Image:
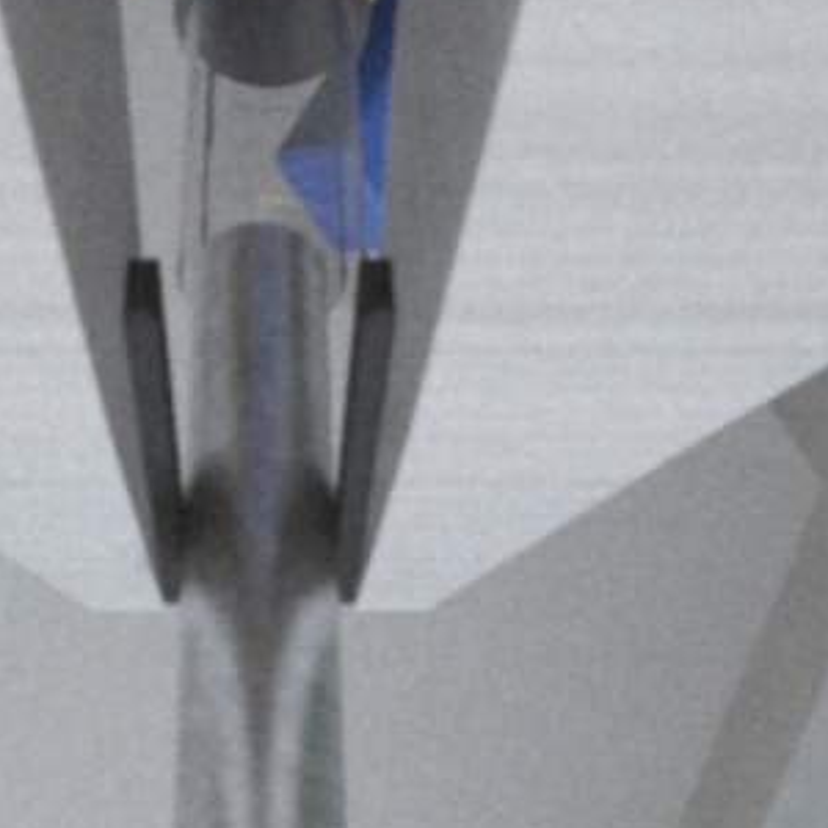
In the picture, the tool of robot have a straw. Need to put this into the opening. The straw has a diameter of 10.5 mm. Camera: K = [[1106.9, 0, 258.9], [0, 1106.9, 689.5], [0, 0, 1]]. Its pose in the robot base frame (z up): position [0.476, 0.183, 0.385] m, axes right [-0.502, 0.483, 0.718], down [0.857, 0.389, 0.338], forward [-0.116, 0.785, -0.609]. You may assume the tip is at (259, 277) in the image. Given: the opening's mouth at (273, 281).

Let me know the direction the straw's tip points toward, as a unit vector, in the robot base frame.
[-0.82, 0.00, -0.57]
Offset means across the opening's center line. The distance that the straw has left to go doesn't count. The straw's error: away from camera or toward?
Toward the camera.
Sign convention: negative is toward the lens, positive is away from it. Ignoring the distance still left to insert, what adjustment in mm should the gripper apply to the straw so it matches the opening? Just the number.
2.3
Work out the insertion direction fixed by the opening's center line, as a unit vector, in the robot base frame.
[-0.82, 0.00, -0.57]
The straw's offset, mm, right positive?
-1.1 mm
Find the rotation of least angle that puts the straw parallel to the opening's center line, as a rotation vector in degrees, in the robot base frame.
[0, 0, 0]
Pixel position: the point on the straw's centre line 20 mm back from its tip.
(259, 486)
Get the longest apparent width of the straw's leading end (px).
134
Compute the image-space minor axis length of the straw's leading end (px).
104
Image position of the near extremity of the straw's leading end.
(258, 222)
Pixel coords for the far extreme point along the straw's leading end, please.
(259, 326)
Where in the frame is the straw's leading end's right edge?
(326, 276)
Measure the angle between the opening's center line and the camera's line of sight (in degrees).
43
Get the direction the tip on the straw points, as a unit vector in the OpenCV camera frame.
[0.00, -0.90, 0.44]
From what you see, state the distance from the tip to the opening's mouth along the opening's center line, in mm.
2.1
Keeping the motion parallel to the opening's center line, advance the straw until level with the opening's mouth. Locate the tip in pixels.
(259, 257)
